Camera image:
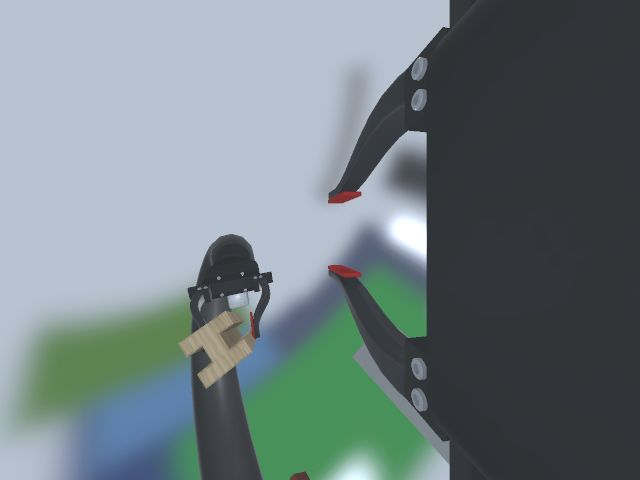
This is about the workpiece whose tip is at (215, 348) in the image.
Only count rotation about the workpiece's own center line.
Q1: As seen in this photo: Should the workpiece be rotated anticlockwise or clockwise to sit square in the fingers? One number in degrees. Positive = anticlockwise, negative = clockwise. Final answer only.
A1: -24

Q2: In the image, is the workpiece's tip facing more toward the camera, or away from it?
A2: toward

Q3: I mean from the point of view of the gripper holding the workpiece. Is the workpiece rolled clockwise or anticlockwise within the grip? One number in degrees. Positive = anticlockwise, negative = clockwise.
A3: -24

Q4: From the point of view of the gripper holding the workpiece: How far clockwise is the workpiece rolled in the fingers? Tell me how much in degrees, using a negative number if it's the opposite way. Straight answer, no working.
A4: 24
